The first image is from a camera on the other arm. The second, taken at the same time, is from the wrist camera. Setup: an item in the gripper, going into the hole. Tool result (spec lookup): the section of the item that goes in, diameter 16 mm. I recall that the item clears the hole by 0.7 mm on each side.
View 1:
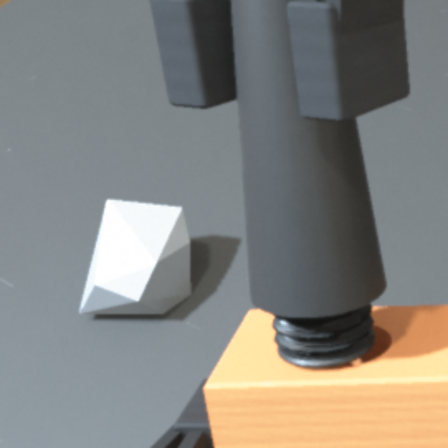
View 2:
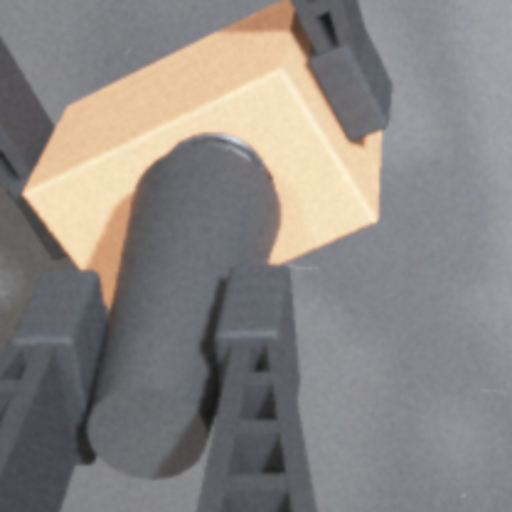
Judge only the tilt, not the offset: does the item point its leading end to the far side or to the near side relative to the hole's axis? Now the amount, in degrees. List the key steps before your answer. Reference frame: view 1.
If it were straight, the item would be seen about 64° from end-on
It's seen about 64° from end-on
Its rear end leans 64 - 64 = 0°
=> 0°
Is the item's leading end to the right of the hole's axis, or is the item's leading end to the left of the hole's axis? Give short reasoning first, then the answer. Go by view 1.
Leading end at [326, 347], hole at [338, 344]
Gap along the axis ≈ 0.7 mm
Pushed straight in, it lands at [327, 351]
Its miss has a component of 12.3 px left
Scale that way ≈ 6.3 px/mm
Offset = 12.3 / 6.3 = 2.0 mm
=> left
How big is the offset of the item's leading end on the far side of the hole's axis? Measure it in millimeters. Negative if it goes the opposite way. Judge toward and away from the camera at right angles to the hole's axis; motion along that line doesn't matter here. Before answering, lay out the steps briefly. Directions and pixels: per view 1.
View 1: leading end at [326, 347], hole at [338, 344]
View 2: leading end at [216, 177], hole at [216, 191]
Let g be the gap along the axis, d the offset away from view 1's camera, and s the offset to the right in view 1
s ≈ -2.0 mm
In view 1 it looks -0.3 mm out along the axis: 0.9 g + 0.43 d = -0.3
In view 2 it looks -0.6 mm across the axis (right is positive): 0.83 d - 0.56 s = -0.6
Solving: g = 0.7 mm, d = -2.1 mm
=> -2.1
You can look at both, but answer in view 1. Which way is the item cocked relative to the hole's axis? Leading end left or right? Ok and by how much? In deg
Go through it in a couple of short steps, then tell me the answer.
Leading end at [326, 347]
50 mm back along its center line: [286, 25]
If it were straight, that would be at [287, 25]
The difference has a component of 0.8 px left
At about 7.46 px/mm, that's 0.8 / 7.46 = 0.1 mm
Its rear end leans asin(0.1 / 50) = 0° that way
=> 0°
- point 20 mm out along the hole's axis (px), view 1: [325, 229]
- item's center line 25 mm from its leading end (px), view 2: [191, 268]
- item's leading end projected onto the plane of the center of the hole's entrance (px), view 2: [217, 175]
